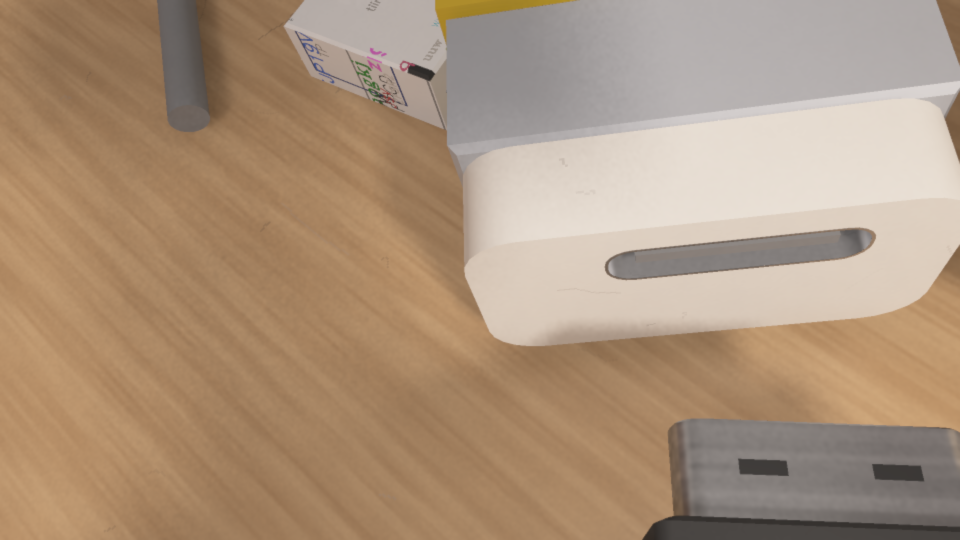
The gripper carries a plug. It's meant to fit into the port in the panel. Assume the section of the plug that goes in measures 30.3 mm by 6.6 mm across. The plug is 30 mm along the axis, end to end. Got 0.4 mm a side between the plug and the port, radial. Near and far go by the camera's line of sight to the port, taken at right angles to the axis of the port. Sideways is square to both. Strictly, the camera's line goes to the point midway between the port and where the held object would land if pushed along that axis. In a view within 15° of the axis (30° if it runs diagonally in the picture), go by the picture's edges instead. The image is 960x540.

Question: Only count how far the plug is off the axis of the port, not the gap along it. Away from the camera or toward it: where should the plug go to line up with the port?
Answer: Away from it
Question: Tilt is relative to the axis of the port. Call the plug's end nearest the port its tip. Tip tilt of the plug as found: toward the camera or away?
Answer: As found, the tip is tilted 5° away from the camera.
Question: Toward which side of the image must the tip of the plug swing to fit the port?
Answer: Left
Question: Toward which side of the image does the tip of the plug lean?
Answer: Right
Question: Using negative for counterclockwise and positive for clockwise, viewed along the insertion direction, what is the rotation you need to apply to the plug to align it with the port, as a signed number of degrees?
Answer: -10°
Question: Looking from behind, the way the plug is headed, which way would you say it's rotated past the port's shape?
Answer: Clockwise.
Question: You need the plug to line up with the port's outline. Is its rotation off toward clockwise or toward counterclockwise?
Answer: It's off toward clockwise.
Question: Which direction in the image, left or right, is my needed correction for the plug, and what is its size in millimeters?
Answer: Left, 4.3 mm
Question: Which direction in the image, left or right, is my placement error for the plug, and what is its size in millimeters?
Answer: Right, 4.3 mm
